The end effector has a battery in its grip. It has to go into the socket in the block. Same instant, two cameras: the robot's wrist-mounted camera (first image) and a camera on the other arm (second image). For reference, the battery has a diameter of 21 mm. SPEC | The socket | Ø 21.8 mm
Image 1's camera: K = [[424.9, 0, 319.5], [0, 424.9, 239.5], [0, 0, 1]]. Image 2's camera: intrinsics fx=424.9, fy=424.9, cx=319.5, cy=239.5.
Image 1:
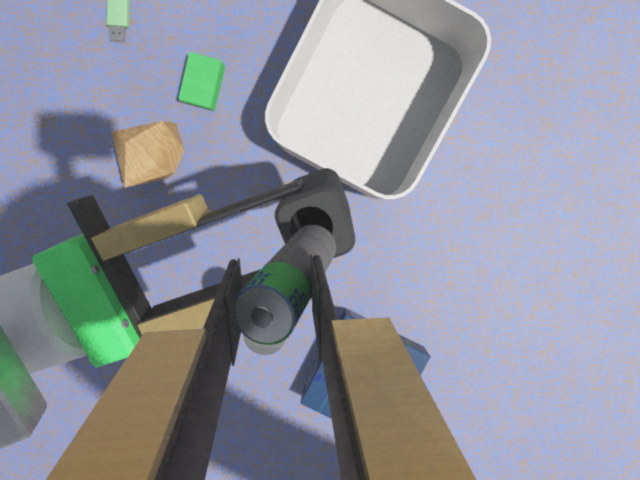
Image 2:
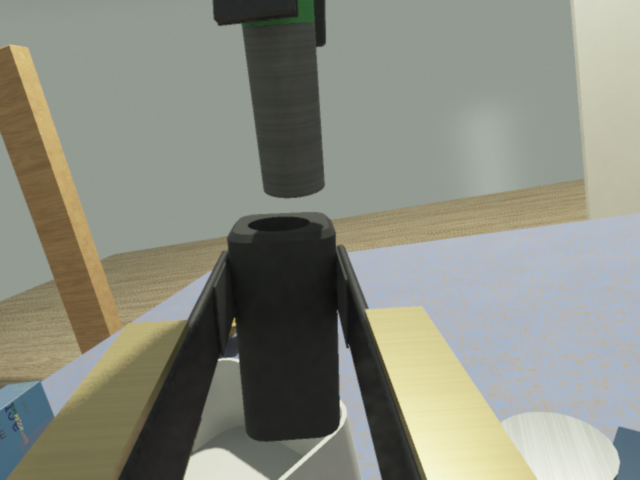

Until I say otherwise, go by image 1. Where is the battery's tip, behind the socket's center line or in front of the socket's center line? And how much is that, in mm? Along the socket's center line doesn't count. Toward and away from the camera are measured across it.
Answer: Behind, 5.3 mm
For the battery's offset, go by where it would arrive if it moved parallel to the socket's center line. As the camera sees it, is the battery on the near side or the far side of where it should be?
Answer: the far side
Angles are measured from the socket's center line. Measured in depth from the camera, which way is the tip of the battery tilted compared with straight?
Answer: Toward the camera
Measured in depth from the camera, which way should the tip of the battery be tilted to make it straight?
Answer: Away from the camera
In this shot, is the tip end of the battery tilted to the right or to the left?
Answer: It's tilted to the right.
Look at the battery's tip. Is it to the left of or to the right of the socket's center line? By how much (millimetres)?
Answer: Right, 2.8 mm
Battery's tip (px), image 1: (314, 246)
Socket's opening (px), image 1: (311, 228)
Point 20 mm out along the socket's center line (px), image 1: (308, 239)
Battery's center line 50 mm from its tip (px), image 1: (281, 289)
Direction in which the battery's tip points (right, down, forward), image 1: [0.22, -0.29, 0.93]
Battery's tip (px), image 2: (294, 187)
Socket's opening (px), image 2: (279, 223)
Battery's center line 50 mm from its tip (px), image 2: (278, 23)
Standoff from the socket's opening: 12.3 mm
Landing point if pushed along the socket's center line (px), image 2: (296, 222)
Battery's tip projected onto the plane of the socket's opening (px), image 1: (315, 239)
